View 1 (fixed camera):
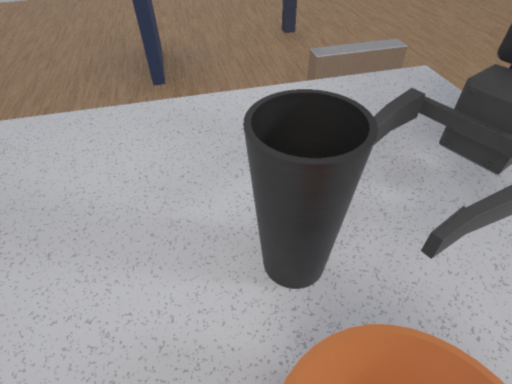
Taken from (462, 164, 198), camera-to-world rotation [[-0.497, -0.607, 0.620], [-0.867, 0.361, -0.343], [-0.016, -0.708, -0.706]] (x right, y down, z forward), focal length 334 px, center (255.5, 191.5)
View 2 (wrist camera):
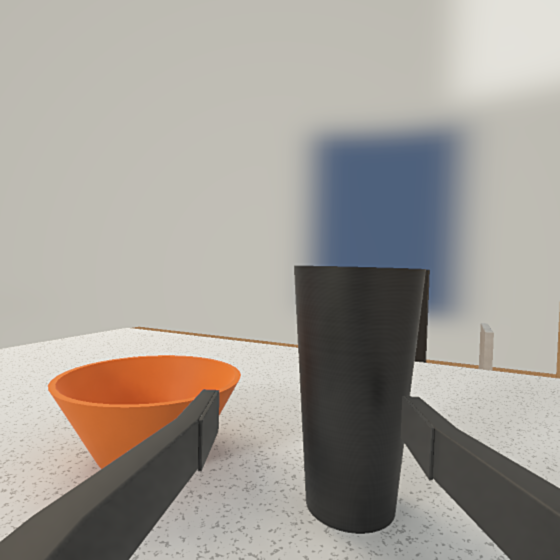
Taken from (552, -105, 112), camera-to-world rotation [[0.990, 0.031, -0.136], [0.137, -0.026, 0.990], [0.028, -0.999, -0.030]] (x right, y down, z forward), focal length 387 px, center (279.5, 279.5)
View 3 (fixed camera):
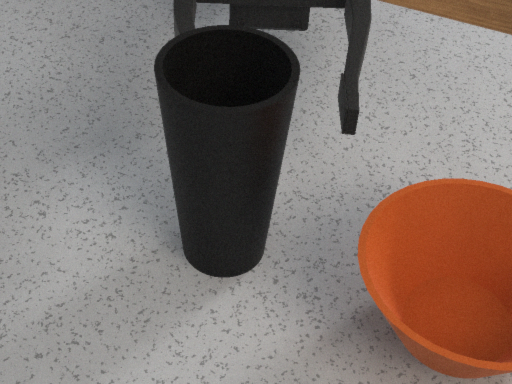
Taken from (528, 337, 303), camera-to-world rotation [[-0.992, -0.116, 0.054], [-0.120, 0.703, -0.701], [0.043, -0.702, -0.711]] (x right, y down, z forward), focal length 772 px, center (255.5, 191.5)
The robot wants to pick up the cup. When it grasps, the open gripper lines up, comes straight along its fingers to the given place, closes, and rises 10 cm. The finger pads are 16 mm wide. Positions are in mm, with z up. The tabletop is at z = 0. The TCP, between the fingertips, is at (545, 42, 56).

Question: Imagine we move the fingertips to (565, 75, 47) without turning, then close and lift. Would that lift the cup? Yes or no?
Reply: Yes
